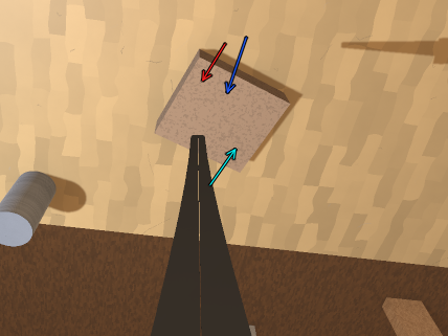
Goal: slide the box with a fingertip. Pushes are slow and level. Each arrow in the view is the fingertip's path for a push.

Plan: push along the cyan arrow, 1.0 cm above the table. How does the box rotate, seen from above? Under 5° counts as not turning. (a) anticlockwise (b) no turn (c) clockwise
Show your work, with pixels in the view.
The push goes from (210, 184) to (235, 149).
In the view, it goes mostly up.
The center of mass is at (220, 112).
The push's line passes right of the center of mass.
Pushing up, right of the center of mass, turns it counterclockwise.
Answer: a
